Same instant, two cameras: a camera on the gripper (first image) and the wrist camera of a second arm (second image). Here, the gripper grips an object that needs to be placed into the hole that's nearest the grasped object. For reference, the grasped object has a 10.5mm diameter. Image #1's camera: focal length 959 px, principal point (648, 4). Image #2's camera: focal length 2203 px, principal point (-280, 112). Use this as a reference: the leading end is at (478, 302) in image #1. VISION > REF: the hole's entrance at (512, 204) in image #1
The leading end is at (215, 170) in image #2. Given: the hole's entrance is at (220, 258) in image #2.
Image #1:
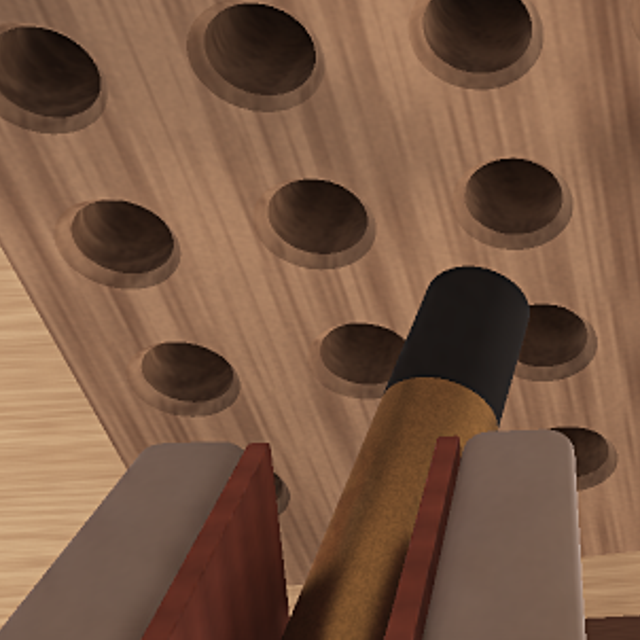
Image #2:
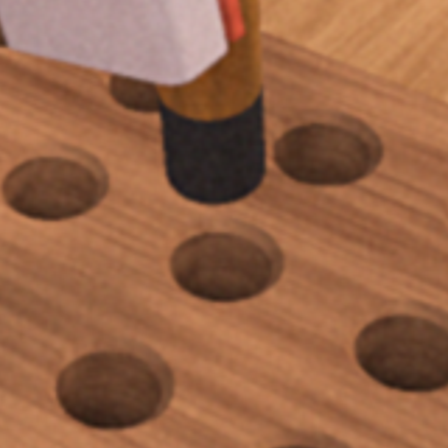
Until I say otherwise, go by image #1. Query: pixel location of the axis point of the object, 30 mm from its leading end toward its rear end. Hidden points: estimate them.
(370, 613)

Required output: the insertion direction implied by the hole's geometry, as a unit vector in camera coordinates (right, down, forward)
[-0.04, -0.48, 0.88]

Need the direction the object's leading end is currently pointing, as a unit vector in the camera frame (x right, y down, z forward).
[0.10, -0.47, 0.87]

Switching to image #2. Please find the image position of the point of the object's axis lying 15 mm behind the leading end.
(209, 72)

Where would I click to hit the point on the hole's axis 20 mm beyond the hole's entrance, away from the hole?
(231, 122)

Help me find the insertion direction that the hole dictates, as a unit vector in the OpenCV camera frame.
[0.09, 0.76, 0.65]

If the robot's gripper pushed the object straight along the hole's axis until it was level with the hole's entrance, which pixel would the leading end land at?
(208, 269)

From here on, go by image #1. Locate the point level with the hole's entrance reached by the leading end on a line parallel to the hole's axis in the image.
(493, 204)

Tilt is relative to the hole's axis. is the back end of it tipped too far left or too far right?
left

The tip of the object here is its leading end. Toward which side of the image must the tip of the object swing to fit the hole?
Left

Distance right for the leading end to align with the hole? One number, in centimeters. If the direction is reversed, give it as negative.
0.2
